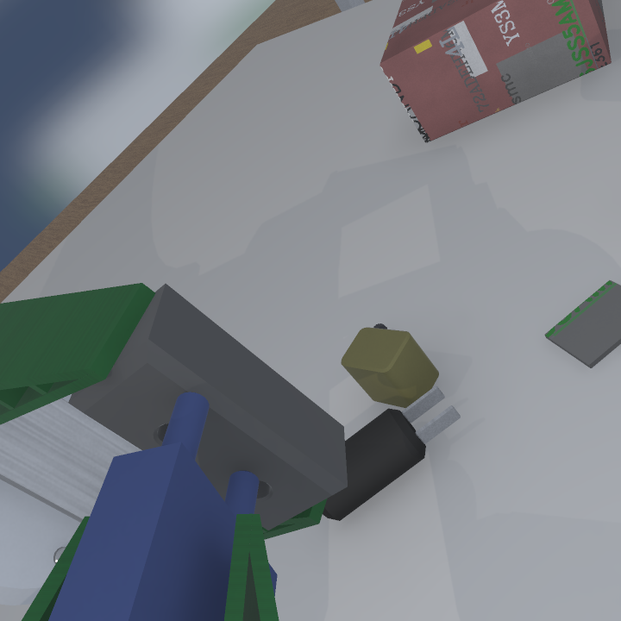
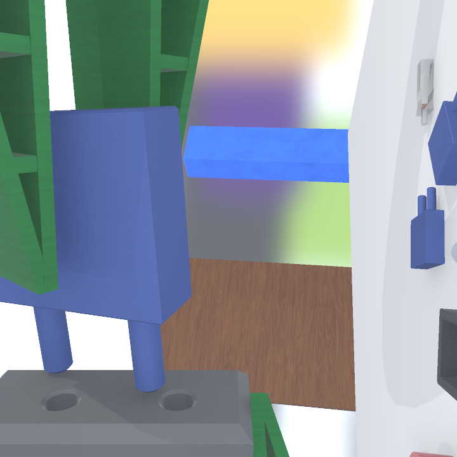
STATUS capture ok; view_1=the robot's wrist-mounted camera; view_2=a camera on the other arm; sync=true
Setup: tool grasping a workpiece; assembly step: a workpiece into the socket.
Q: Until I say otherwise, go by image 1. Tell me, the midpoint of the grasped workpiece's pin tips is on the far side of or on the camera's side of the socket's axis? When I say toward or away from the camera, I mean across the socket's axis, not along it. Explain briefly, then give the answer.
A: Image 1: tip at (220, 441), socket at (215, 465)
Image 2: tip at (102, 376), socket at (119, 399)
Let g be the gap along the axis, d the offset away from image 1's camera, and s the offset to the right in image 1
s ≈ 0.2 mm
In image 1 it looks -3.9 mm out along the axis: 0.78 g + 0.63 d = -3.9
In image 2 it looks 4.3 mm out along the axis: 0.85 g - 0.48 d + 0.21 s = 4.3
Solving: g = 0.9 mm, d = -7.3 mm
Answer: Camera's side

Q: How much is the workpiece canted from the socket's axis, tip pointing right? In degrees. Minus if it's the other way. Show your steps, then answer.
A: Tip at (220, 441)
20 mm back along its center line: (195, 550)
If it were straight, that would be at (205, 550)
The difference has a component of 10.1 px left
At about 7.2 px/mm, that's 10.1 / 7.2 = 1.4 mm
Its rear end leans asin(1.4 / 20) = 4° that way, so its tip points right
Answer: +4

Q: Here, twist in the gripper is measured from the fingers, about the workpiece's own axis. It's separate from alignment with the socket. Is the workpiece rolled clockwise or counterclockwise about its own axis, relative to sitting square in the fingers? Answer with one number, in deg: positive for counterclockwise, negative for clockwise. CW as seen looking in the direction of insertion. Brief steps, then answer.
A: Across its tip, its midline runs from (207, 444) to (234, 438)
Square in the fingers, that would run from (205, 440) to (235, 441)
So it's rolled about 19° counterclockwise
Answer: +19

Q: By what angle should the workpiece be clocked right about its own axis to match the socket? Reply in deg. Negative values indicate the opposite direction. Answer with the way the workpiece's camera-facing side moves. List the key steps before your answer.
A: Across its tip, its midline runs from (207, 444) to (234, 438)
Matched to the socket, that would run from (210, 447) to (230, 435)
So it's rolled about 21° right
Answer: -21
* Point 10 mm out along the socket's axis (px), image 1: (208, 514)
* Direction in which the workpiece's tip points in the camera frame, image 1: [0.07, -0.60, 0.80]
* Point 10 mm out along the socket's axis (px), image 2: (116, 344)
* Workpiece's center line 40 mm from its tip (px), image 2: (72, 150)
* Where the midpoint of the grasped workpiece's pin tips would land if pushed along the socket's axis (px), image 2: (103, 380)
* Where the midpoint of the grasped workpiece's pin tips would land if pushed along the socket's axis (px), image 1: (221, 437)
